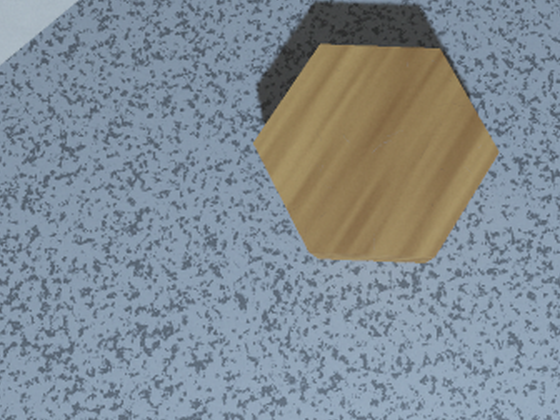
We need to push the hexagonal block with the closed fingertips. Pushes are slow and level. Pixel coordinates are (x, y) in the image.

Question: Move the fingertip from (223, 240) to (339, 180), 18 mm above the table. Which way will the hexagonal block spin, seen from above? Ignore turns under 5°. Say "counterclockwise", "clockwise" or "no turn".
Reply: no turn
